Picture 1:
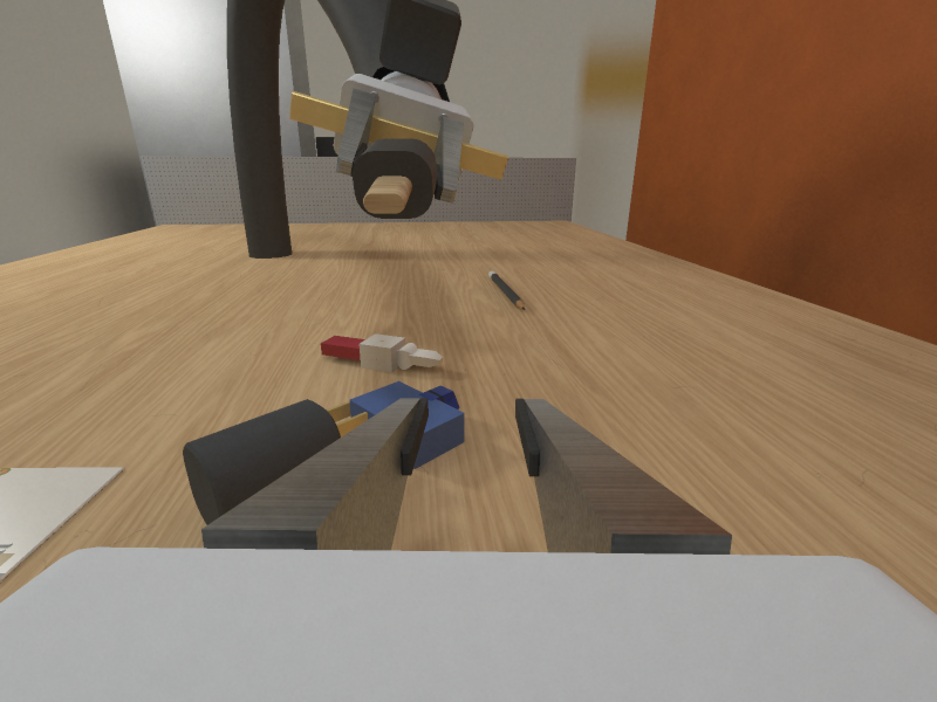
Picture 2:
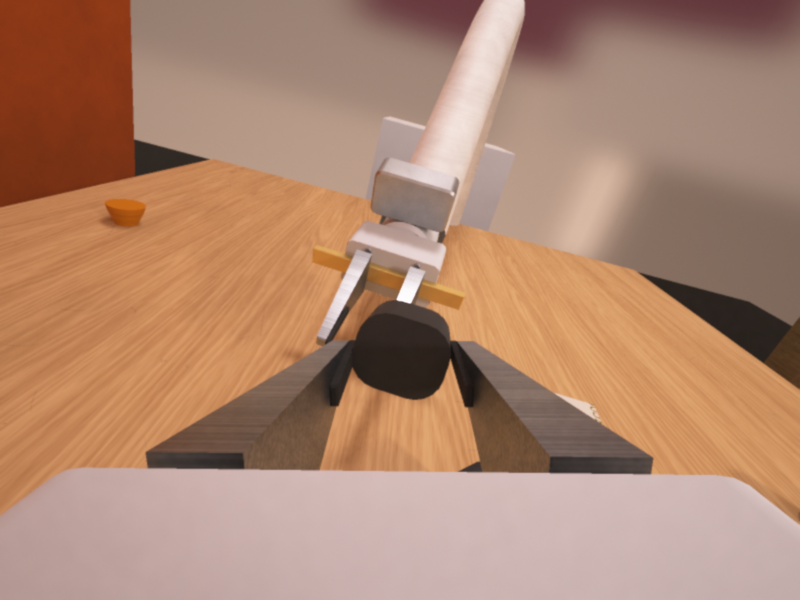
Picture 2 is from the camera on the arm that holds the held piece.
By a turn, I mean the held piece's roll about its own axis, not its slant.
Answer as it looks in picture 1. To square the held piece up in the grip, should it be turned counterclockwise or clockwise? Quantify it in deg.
Clockwise, 17°
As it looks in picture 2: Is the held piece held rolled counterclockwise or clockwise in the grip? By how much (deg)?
Clockwise, 17°
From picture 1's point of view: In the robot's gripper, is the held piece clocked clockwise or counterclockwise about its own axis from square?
Counterclockwise
